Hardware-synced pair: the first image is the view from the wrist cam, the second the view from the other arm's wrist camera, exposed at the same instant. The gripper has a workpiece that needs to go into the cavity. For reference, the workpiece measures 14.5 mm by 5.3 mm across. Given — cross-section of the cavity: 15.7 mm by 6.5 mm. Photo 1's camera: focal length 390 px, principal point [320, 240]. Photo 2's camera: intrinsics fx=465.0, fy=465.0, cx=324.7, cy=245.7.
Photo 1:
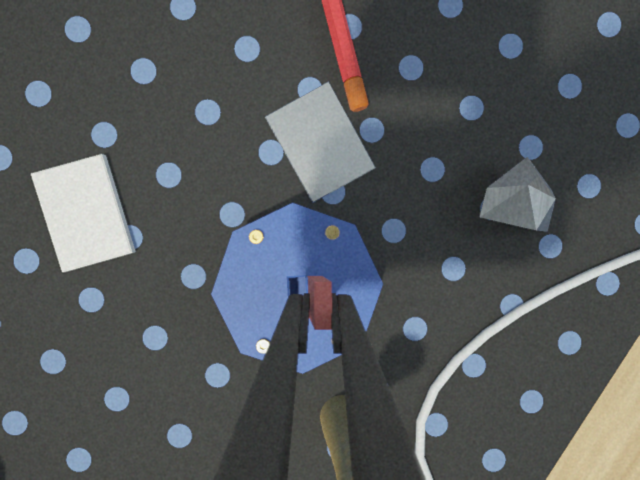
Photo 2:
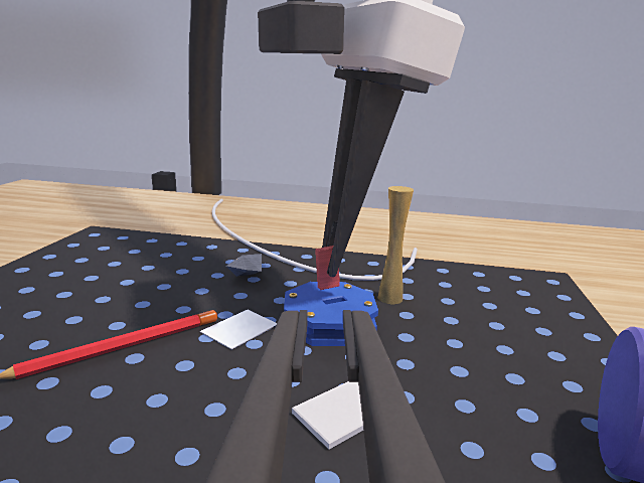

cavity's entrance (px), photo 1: [298, 297]
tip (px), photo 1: [314, 295]
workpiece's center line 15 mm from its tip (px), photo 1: [318, 300]
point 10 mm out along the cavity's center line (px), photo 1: [297, 302]
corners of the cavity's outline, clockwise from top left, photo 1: [288, 277], [305, 276], [307, 316], [290, 317]
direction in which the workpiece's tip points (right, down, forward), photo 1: [-0.10, 0.03, 0.99]
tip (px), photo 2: [328, 287]
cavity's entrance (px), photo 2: [334, 299]
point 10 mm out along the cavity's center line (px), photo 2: [335, 286]
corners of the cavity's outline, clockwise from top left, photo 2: [322, 299], [342, 296], [346, 300], [326, 303]
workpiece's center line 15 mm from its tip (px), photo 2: [327, 266]
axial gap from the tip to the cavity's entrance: 7 mm
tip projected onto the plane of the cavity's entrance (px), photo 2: [328, 296]
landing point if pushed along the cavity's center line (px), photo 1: [314, 291]
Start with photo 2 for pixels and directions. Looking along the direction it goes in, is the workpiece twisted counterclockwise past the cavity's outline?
No.
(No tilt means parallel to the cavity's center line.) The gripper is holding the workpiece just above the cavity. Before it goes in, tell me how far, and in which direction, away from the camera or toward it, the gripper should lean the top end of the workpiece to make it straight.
2 degrees, toward the camera
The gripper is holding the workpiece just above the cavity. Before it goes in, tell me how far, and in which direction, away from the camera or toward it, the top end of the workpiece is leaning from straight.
2 degrees, away from the camera
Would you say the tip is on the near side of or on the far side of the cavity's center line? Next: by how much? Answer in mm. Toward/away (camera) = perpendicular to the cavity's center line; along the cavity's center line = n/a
5 mm to the far side
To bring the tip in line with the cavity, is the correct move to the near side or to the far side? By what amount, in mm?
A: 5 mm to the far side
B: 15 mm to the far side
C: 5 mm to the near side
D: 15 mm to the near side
C
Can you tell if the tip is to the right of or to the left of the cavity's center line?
left
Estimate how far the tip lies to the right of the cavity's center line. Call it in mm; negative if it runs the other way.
-5
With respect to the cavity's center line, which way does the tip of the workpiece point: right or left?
right
